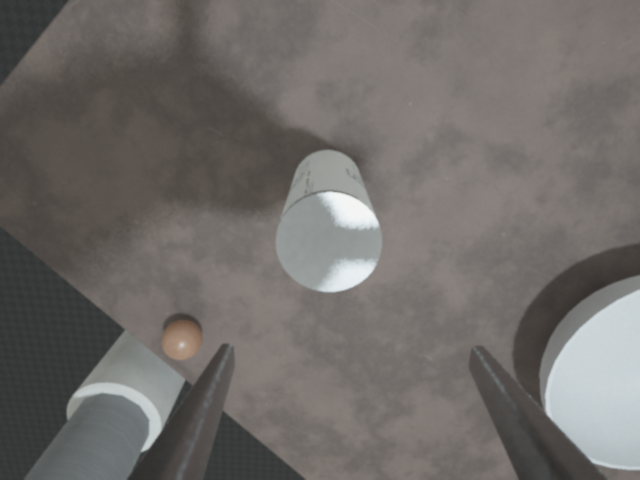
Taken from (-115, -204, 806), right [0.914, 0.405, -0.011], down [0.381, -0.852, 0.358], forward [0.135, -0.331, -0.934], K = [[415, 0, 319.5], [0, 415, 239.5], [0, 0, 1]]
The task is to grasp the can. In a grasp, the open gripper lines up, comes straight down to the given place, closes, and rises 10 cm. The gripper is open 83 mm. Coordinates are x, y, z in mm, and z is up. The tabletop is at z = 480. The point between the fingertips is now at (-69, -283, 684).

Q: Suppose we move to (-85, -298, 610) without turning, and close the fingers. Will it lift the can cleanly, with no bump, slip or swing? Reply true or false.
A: false
